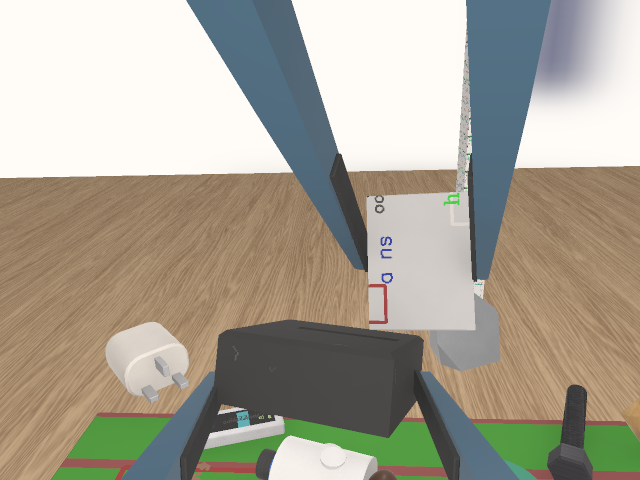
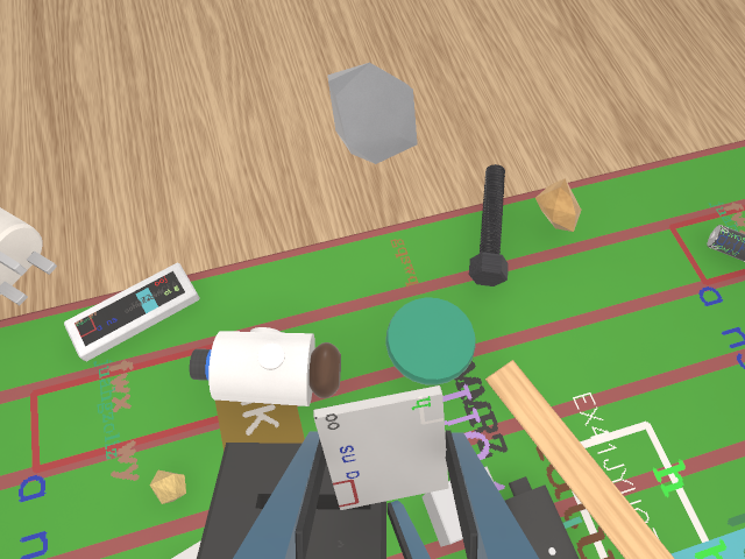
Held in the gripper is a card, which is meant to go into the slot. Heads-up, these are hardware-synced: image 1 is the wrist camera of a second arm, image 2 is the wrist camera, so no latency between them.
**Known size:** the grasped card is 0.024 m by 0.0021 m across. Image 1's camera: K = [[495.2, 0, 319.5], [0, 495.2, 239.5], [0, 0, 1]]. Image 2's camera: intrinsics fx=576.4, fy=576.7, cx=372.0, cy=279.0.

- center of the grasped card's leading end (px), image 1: (421,330)
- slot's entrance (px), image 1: (347,333)
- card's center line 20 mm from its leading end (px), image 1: (418,244)
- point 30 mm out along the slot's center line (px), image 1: (356,212)
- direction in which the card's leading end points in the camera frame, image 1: [0.01, 1.00, -0.09]
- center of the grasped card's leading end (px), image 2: (394,495)
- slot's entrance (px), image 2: (313,501)
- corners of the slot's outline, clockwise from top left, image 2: (258,493), (370,494), (370,509), (255,508)
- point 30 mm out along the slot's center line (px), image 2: (301,417)
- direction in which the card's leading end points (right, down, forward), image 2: [0.12, 0.78, 0.62]
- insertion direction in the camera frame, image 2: [0.01, 0.78, 0.63]
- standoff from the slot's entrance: 3 mm
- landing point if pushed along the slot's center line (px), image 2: (393,503)
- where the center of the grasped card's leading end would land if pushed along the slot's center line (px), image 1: (420,343)

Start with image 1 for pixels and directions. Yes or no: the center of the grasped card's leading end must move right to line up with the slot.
no

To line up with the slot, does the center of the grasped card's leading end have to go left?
yes

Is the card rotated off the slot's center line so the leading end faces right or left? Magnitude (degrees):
6 degrees right

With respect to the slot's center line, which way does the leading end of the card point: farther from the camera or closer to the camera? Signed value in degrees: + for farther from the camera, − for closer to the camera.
-2

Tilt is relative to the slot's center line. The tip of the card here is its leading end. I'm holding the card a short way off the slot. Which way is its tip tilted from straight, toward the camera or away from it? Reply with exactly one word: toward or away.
toward

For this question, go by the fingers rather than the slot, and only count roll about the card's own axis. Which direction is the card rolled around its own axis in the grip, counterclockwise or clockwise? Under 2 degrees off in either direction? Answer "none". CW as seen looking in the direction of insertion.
counterclockwise

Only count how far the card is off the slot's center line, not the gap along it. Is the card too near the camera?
Yes

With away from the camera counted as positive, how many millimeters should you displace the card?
4 mm

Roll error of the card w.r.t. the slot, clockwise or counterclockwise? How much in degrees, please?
9 degrees counterclockwise

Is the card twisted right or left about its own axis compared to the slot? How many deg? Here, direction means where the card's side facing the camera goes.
9 degrees right
